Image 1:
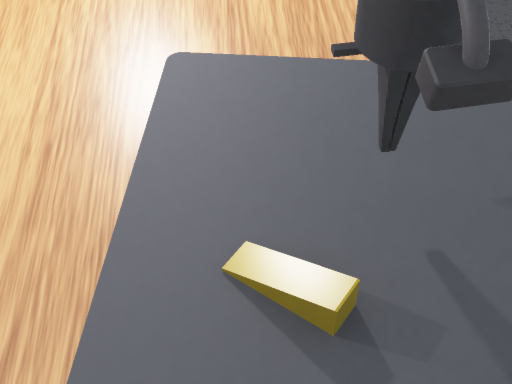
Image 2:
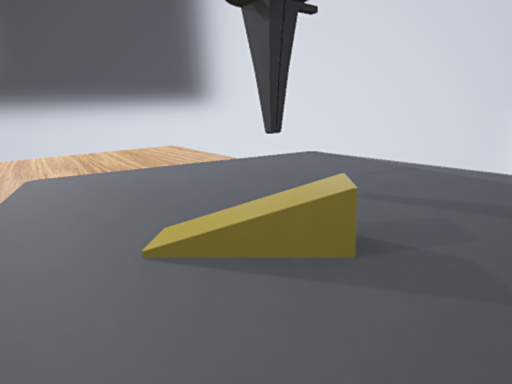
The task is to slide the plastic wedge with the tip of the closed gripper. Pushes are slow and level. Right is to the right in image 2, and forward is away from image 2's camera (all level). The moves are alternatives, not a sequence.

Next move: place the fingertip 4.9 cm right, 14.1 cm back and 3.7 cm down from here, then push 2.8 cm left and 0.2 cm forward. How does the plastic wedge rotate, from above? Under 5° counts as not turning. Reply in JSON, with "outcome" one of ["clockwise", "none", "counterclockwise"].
{"outcome": "none"}

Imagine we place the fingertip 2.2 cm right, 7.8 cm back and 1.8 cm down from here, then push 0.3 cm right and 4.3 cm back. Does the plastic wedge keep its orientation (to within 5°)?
No

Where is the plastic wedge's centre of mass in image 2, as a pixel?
(275, 223)

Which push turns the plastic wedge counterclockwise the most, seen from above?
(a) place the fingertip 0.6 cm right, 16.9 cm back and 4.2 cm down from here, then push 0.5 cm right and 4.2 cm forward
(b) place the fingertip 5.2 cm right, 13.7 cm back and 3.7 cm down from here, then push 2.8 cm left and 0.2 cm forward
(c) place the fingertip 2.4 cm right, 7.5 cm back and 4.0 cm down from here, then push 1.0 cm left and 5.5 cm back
(a)

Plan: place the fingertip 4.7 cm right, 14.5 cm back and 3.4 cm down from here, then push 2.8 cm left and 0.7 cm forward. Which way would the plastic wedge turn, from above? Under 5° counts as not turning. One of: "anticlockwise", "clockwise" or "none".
none

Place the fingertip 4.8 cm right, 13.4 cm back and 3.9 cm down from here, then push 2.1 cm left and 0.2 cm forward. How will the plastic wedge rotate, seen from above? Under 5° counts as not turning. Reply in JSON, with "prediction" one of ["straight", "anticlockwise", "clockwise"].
{"prediction": "straight"}

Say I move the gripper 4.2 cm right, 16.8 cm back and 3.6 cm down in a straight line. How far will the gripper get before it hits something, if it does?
About 11.8 cm

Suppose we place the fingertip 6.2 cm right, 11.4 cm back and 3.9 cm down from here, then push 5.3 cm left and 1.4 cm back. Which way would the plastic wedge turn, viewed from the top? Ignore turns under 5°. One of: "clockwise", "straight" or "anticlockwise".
straight

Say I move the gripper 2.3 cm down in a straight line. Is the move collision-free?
Yes

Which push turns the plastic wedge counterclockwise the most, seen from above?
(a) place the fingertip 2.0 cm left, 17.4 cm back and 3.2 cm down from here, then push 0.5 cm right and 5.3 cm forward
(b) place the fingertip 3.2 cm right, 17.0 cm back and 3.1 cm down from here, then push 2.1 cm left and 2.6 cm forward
(b)
